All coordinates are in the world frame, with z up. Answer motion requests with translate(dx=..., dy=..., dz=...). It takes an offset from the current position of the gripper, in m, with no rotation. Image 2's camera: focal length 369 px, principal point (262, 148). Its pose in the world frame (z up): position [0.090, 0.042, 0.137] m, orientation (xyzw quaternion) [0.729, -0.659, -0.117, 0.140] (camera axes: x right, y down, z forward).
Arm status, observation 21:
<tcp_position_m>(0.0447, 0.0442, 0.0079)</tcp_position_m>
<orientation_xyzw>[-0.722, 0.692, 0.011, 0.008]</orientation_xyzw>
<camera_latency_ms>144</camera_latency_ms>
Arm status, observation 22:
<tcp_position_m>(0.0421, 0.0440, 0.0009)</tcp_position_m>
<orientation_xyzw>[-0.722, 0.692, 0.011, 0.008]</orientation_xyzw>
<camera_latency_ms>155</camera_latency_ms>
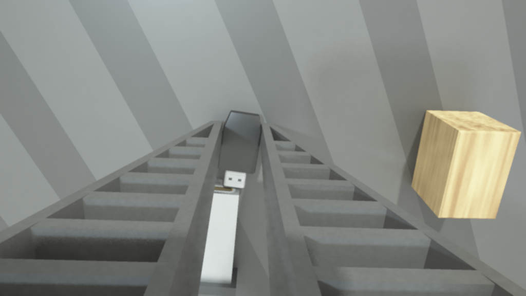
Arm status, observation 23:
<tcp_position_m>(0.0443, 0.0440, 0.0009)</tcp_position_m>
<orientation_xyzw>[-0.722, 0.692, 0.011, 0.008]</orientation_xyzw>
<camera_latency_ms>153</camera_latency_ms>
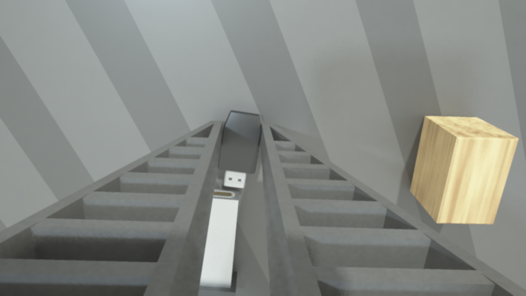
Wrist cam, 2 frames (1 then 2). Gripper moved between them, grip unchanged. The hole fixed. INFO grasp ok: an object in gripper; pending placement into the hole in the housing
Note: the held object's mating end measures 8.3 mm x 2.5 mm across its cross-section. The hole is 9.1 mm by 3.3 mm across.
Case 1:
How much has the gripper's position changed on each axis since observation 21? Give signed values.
(-0.0004, -0.0002, -0.0070)
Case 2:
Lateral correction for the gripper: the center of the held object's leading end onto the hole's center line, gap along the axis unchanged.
translate(dx=0.0000, dy=0.0047, dz=0.0005)
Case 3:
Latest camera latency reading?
153 ms
